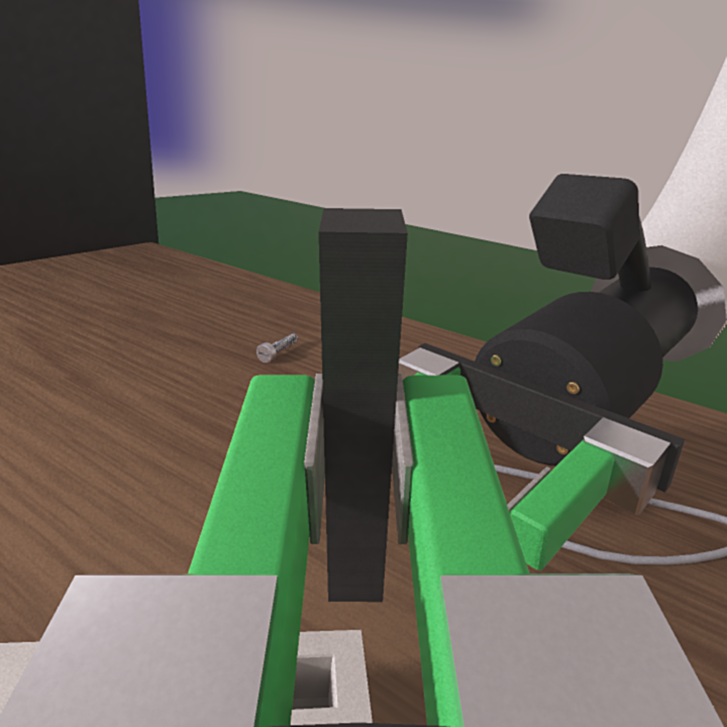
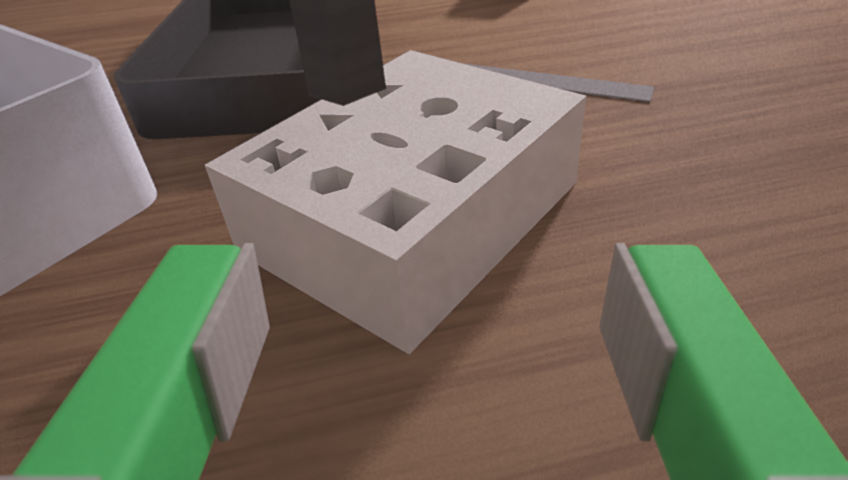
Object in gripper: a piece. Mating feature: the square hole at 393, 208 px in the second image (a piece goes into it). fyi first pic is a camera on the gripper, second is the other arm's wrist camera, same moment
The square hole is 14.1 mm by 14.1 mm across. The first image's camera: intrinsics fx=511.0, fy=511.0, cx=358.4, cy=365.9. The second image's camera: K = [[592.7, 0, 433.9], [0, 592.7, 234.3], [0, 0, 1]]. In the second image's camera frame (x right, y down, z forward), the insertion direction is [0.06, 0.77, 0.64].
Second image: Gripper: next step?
Swing the piece's top 7.3° nearer to the camera, pivoting on its tip. Twist it 5.8° anticlockwise, as seen from its top. Shift the piece 7.2 mm to the right and 6.4 mm further from the camera. Then push it straight in.
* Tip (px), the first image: (355, 577)
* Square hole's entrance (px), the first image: (308, 680)
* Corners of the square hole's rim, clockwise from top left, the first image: (283, 657), (332, 655), (335, 706), (281, 709)
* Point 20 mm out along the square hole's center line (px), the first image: (311, 631)
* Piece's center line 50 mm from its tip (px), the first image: (359, 412)
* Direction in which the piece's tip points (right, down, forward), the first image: [-0.02, 0.85, 0.53]
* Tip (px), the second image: (347, 92)
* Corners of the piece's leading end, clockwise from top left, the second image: (309, 95), (351, 80), (386, 88), (343, 106)
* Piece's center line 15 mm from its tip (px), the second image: (336, 25)
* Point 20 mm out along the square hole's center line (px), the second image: (385, 146)
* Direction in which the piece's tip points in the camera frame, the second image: [0.09, 0.84, 0.54]
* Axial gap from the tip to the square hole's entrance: 39.3 mm
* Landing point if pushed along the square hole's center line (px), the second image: (369, 225)
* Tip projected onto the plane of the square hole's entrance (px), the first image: (343, 680)
